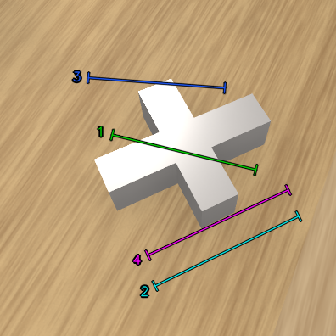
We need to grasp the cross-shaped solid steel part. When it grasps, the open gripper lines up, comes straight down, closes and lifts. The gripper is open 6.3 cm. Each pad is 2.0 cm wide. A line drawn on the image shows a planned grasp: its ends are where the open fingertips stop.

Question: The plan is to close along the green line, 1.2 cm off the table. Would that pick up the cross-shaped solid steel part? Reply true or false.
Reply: true
